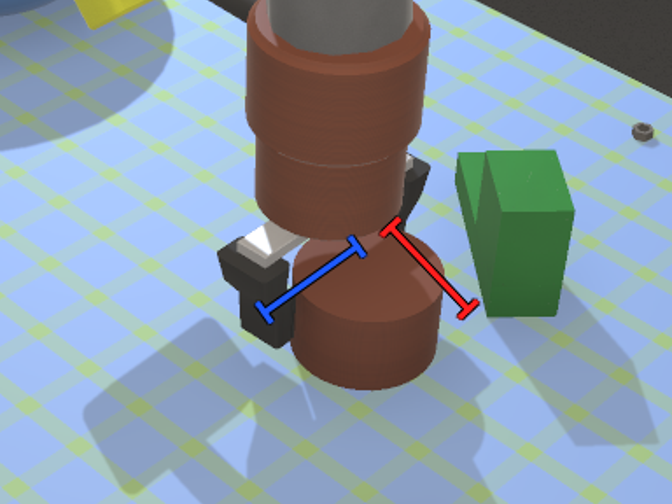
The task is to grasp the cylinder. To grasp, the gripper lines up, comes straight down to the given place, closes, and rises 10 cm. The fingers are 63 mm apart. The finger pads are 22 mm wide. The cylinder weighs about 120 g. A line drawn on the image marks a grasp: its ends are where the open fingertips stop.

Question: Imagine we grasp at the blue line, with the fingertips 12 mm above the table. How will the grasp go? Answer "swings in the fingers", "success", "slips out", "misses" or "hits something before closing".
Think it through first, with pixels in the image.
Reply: Open fingertips: (264, 312) and (357, 246)
Way in: clear.
The fingers overlap it by 27 mm from their tips.
They meet a corner or a slope.
That's too steep for friction to hold.
Answer: slips out
